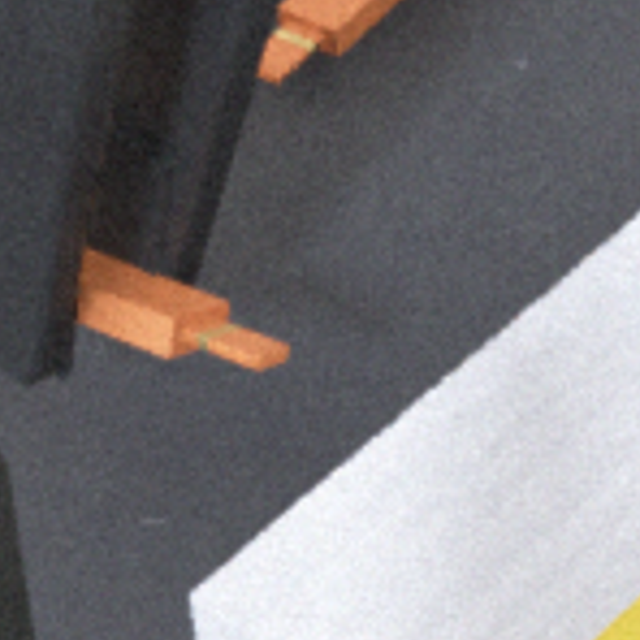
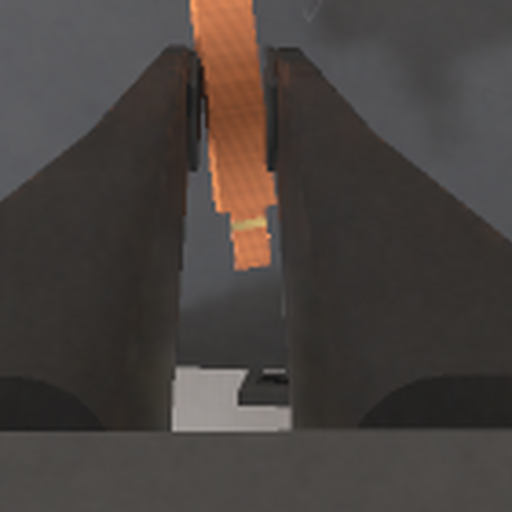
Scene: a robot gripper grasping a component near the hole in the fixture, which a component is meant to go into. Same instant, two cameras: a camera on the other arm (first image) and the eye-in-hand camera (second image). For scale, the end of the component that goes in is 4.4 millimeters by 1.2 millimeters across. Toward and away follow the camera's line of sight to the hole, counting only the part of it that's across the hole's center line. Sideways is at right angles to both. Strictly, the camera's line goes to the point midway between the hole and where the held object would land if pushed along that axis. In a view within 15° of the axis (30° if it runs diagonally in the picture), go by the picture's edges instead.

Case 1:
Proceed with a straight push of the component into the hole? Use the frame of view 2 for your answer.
No. Tilt the component's back end 5° to the right and 8° toward the viewer, pivoting on its tip. Roll it 26° clockwise, as seen from its back end. Move the component 2 mm to the right and 2 mm away from the viewer. Then guide it straight in.
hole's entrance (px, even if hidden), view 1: (445, 463)
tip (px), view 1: (273, 359)
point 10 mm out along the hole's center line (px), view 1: (347, 402)
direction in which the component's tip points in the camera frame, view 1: [0.83, 0.28, -0.48]
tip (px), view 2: (253, 266)
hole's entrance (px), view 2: (276, 380)
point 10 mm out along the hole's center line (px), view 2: (273, 304)
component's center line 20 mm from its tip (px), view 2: (233, 103)
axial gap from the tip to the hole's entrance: 16 mm
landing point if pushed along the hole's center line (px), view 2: (257, 387)
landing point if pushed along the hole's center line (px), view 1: (427, 455)
